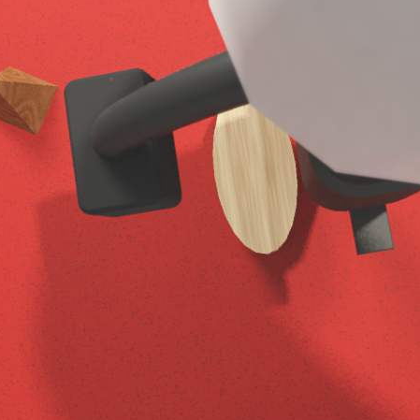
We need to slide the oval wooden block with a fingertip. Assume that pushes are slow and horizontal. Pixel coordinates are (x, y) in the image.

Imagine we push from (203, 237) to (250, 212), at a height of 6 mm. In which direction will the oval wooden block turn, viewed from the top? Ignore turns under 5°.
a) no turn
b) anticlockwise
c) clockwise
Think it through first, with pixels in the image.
In the image, it goes mostly right.
The center of mass is at (256, 174).
The push's line passes below the center of mass.
Pushing right, below the center of mass, turns it counterclockwise.
Answer: b
